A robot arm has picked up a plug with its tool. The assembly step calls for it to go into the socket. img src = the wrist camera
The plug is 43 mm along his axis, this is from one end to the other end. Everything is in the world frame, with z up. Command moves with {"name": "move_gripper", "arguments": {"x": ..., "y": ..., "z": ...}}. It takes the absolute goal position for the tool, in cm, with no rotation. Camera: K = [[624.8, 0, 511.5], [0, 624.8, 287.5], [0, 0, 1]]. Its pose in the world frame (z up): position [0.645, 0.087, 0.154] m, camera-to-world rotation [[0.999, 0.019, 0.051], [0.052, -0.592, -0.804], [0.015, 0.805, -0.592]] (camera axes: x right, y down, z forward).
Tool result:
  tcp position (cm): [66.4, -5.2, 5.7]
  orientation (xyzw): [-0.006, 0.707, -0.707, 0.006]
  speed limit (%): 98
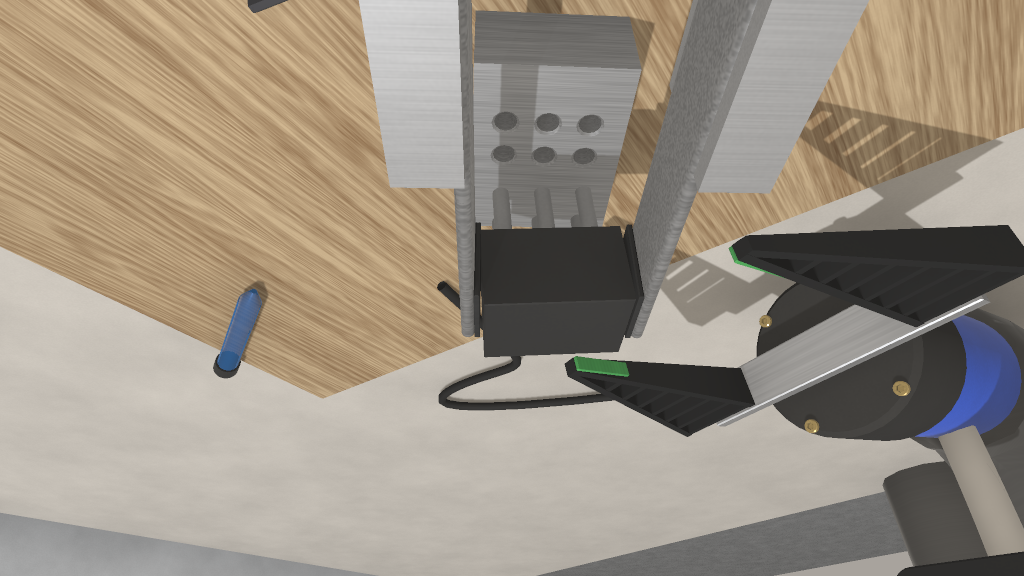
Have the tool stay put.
{"name": "move_gripper", "arguments": {"x": 66.4, "y": -5.2, "z": 5.7}}

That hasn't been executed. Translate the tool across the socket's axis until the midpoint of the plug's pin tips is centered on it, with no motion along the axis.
{"name": "move_gripper", "arguments": {"x": 66.5, "y": -3.7, "z": 5.7}}
